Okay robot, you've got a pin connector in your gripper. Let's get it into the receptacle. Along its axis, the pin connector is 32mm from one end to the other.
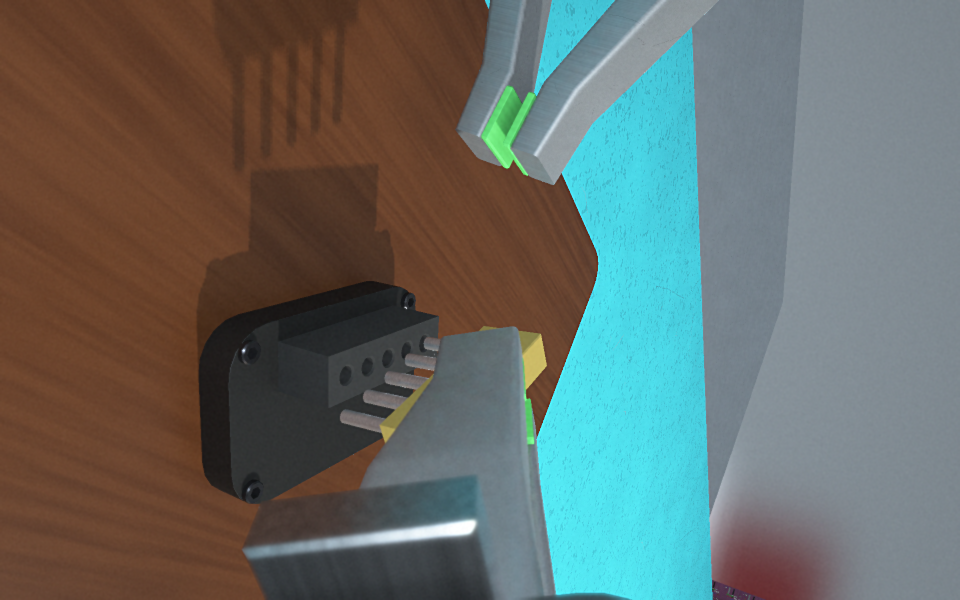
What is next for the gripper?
Swing the pin connector's back end 4° down in the image and 5° away from the camera, pivoting on its leading end. Turn it 18° clockwise, as seen from its back end. Move the pin connector 4.5 mm up in the image and 9.8 mm away from the camera. Then slide it straight in.
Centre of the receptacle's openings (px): [388, 357]
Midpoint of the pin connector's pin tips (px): [389, 377]
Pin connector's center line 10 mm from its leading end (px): [421, 383]
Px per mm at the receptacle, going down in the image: 3.9
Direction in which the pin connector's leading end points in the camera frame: [-0.83, -0.09, 0.55]
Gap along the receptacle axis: 8.6 mm
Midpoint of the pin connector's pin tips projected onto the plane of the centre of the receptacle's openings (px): [361, 369]
